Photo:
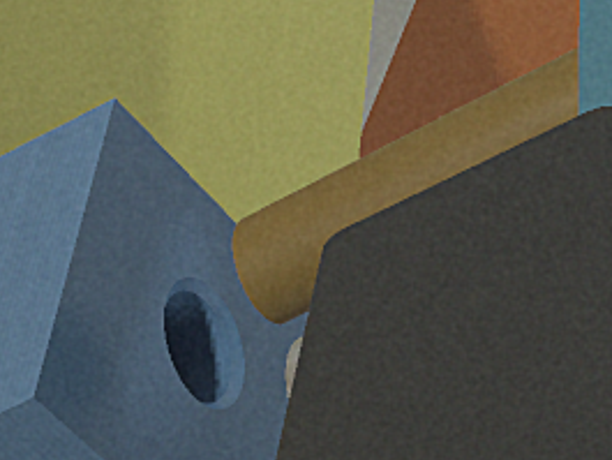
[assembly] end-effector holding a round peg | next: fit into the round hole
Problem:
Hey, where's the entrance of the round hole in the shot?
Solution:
(205, 342)

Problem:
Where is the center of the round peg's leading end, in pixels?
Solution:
(264, 270)

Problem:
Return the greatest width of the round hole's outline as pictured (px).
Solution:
116

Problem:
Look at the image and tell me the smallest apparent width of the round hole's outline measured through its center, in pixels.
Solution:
62

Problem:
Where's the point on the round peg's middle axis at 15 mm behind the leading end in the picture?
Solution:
(474, 164)

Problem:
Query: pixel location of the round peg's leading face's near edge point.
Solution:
(240, 280)

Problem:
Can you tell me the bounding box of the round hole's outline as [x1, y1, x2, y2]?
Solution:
[170, 286, 238, 399]

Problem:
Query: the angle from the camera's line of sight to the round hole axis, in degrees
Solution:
59

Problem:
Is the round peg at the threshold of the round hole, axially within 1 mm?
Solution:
no

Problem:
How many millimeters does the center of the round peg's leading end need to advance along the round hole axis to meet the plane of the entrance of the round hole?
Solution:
7 mm

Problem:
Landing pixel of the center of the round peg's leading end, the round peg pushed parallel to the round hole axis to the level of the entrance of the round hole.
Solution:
(166, 316)

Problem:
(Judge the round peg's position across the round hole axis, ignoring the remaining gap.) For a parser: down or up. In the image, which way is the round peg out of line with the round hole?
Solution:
up

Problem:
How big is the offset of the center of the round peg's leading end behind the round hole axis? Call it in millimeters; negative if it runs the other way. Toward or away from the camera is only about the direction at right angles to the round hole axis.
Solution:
-3

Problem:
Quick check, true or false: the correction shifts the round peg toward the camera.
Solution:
False

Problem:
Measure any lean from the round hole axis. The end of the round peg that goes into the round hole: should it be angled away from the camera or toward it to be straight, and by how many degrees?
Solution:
Away from the camera, 3°

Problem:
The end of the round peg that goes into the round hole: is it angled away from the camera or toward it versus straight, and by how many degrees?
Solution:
Toward the camera, 3°
